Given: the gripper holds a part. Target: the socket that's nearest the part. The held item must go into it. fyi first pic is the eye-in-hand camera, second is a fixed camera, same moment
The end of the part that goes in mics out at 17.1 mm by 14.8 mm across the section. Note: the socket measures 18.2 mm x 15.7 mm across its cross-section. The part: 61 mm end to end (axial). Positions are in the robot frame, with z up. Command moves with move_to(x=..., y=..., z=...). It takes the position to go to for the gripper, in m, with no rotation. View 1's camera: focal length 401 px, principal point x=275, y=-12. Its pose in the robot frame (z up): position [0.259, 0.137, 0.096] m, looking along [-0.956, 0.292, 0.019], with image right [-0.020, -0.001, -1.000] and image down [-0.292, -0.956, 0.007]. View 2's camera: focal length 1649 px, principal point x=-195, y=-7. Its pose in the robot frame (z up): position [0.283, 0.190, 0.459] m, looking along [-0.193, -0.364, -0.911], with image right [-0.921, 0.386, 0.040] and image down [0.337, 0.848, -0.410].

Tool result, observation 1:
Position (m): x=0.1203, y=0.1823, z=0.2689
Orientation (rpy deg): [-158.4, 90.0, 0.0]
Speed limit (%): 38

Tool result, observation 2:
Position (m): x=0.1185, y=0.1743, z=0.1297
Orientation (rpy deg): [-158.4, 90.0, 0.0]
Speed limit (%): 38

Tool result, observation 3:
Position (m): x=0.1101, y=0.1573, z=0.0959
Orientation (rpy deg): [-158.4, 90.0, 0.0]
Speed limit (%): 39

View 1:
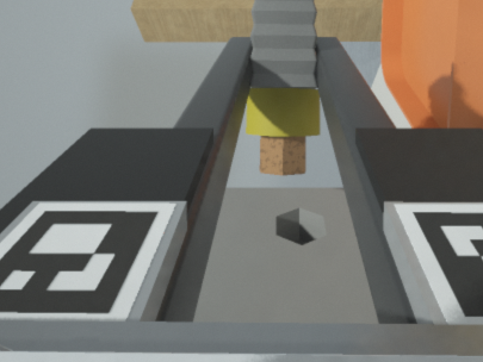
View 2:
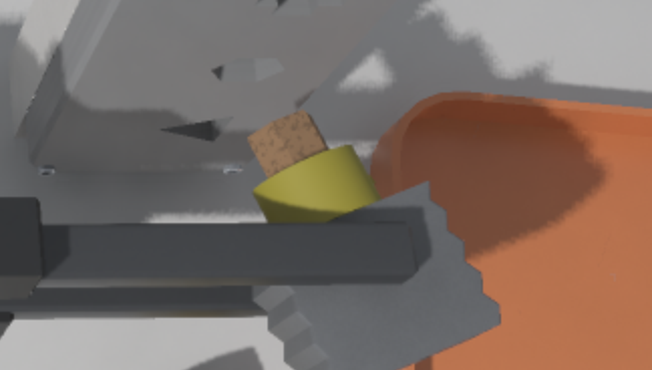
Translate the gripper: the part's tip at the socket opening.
move_to(x=0.1073, y=0.1409, z=0.0903)

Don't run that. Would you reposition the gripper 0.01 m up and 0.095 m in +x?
move_to(x=0.2051, y=0.1573, z=0.1059)

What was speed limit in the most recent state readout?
39%

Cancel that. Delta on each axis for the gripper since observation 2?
x=-0.0084, y=-0.0170, z=-0.0338
